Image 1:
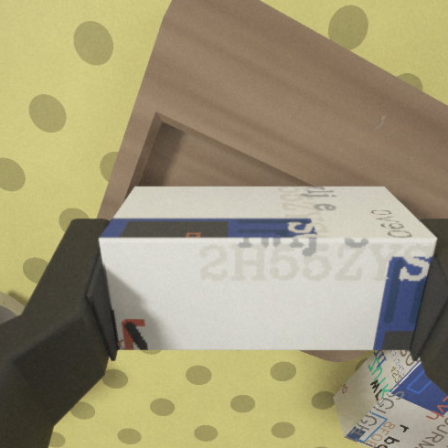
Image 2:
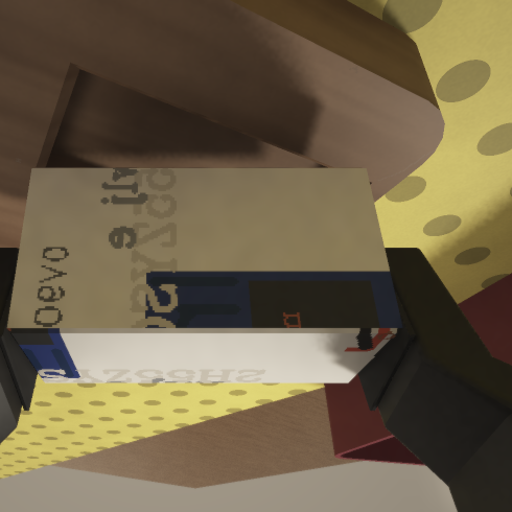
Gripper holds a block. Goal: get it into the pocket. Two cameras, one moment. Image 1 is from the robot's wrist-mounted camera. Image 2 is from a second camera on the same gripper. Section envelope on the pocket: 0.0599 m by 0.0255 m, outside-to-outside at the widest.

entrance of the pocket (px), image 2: (202, 181)
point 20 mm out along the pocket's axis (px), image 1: (253, 252)
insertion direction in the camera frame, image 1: [-0.01, -0.50, 0.87]
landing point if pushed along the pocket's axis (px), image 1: (256, 220)
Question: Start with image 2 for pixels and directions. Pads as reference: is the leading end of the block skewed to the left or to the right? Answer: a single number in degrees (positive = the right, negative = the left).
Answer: 0
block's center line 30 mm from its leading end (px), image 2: (199, 350)
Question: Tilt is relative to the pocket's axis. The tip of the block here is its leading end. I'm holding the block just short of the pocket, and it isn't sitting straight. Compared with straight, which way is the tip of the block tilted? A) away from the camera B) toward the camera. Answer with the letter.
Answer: B
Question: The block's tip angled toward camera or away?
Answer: toward
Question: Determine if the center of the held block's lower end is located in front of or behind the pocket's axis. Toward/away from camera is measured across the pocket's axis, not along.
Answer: in front
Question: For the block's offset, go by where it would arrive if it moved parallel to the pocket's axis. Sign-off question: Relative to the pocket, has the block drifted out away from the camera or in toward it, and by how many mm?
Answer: In toward the camera, 0.9 mm
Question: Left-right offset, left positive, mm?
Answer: 1.5 mm
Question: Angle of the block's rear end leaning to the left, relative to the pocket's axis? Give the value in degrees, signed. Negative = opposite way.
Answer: 0
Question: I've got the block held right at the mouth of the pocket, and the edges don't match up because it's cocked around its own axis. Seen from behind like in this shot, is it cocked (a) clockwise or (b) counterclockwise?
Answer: b
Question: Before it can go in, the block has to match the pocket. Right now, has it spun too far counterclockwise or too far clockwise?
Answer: counterclockwise
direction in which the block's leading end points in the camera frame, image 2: [0.00, -0.90, 0.44]
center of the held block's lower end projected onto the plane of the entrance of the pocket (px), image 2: (194, 178)
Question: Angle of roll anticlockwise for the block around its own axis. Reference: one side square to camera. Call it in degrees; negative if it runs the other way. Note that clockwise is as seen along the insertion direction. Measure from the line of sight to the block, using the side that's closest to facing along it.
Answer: -4
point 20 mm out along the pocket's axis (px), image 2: (205, 262)
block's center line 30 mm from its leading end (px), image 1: (265, 294)
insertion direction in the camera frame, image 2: [0.01, -0.88, 0.47]
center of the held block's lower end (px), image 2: (195, 209)
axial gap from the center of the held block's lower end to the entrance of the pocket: 8.0 mm
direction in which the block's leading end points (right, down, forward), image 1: [0.00, -0.47, 0.88]
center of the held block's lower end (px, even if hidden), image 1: (258, 233)
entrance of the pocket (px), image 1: (250, 218)
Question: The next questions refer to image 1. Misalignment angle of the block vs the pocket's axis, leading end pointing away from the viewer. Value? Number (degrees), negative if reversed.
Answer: +2
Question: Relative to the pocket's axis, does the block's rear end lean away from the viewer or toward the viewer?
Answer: toward
